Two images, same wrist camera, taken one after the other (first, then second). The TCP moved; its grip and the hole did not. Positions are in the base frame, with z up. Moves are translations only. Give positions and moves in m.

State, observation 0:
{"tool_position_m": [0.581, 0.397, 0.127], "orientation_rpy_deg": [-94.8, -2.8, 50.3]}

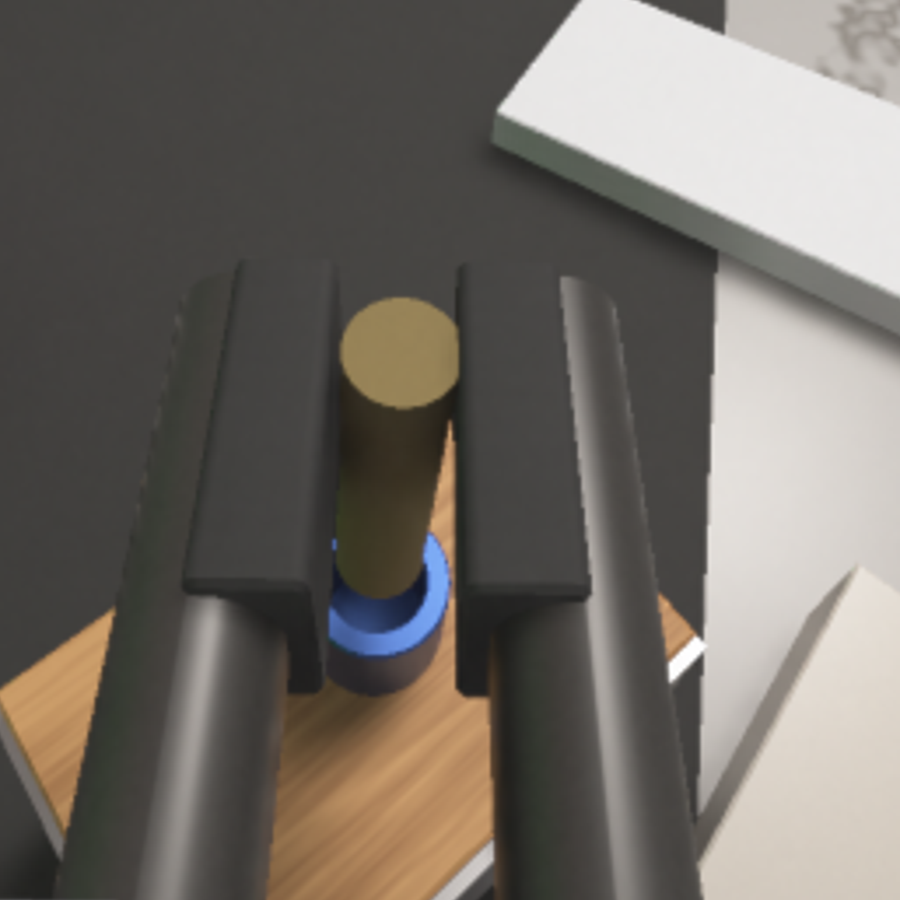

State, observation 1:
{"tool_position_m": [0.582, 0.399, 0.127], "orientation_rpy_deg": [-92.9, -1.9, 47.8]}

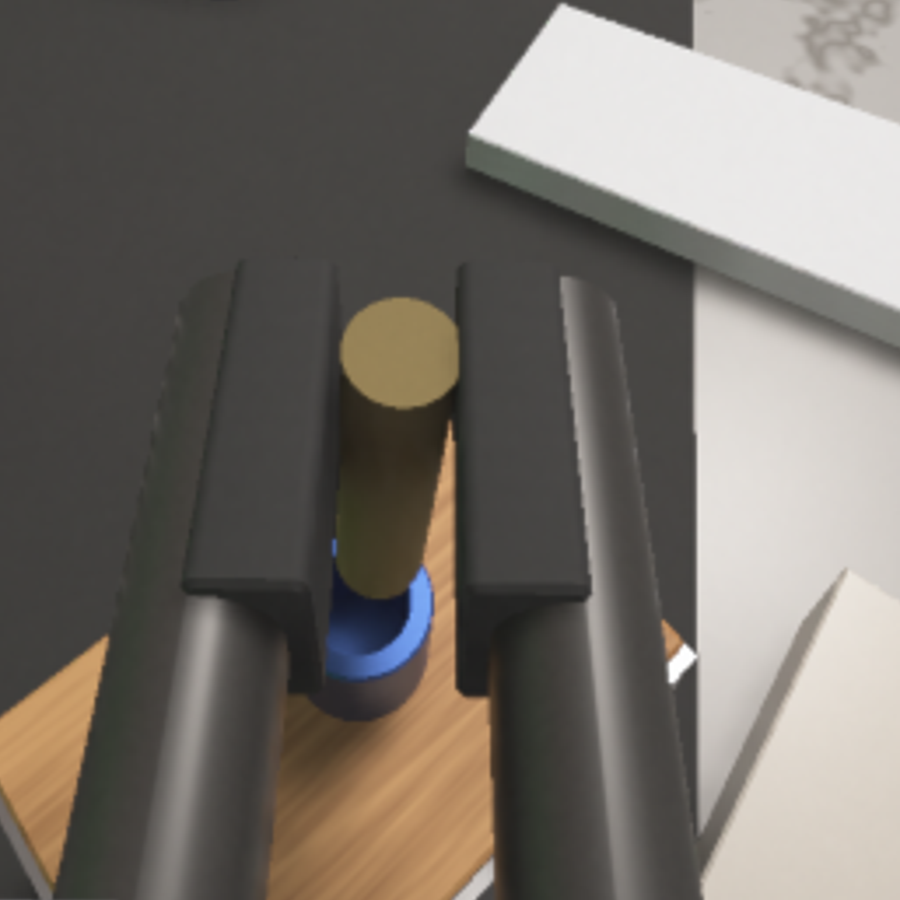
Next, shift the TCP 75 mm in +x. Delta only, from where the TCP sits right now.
[0.075, 0.000, 0.000]
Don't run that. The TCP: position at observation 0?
[0.581, 0.397, 0.127]
